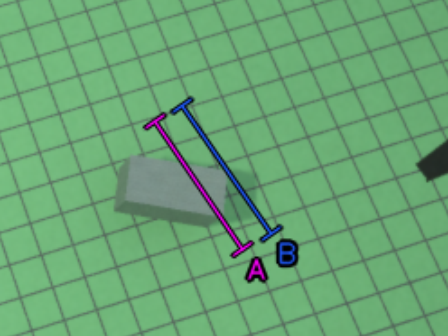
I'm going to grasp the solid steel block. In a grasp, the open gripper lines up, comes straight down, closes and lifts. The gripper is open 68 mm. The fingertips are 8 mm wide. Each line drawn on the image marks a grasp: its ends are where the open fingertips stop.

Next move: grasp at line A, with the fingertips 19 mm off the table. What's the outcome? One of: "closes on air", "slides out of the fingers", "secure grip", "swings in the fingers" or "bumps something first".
secure grip
